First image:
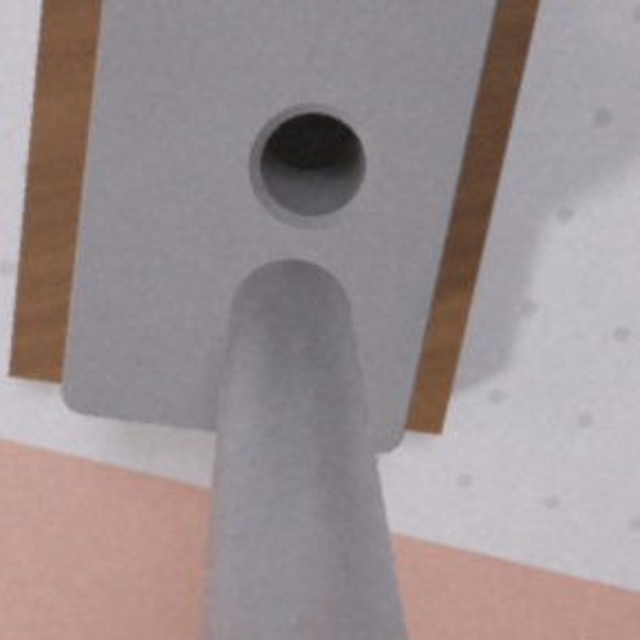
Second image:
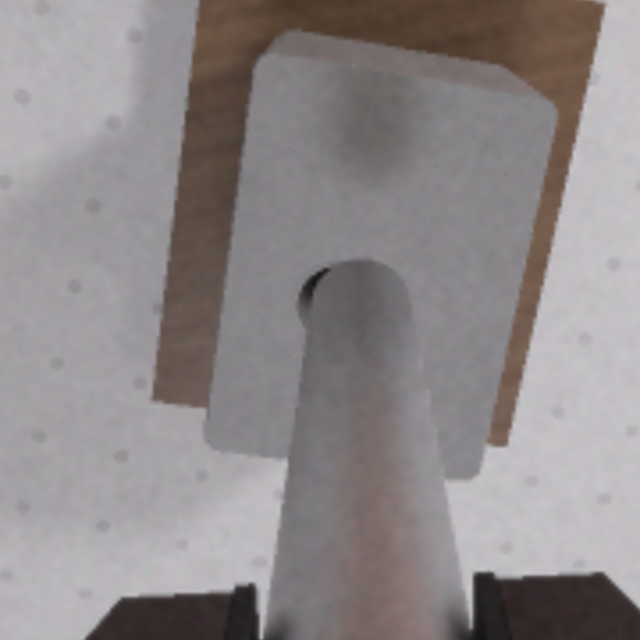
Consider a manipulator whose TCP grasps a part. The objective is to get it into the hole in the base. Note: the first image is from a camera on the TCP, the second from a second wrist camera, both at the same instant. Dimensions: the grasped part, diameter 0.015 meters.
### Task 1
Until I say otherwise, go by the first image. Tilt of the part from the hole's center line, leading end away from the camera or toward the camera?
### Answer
toward
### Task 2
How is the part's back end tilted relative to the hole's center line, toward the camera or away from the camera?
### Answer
away
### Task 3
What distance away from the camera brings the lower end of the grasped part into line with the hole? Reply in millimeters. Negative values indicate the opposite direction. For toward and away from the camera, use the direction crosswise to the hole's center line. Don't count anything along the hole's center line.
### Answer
-11.9
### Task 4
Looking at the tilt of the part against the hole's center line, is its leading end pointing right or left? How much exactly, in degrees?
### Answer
0 degrees
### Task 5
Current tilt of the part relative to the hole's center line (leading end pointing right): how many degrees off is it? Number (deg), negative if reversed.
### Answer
0
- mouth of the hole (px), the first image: (313, 167)
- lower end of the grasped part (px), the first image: (290, 316)
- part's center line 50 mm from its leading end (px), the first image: (299, 574)
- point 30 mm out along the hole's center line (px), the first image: (321, 223)
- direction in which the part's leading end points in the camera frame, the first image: [-0.06, -0.35, 0.94]
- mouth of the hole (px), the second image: (339, 309)
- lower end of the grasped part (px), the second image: (361, 307)
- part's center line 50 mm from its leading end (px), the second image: (364, 490)
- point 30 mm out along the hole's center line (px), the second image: (336, 387)
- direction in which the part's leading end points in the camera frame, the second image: [-0.05, -0.19, 0.98]
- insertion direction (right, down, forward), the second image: [-0.05, -0.24, 0.97]
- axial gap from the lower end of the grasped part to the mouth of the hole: 28.4 mm
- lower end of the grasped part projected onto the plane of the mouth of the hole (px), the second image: (359, 245)
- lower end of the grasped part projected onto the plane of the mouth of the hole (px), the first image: (288, 248)
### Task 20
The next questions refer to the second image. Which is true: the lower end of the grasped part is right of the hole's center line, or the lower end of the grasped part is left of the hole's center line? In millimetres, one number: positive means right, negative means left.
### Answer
3.6
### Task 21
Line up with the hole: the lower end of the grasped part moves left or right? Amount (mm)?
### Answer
left, 3.6 mm
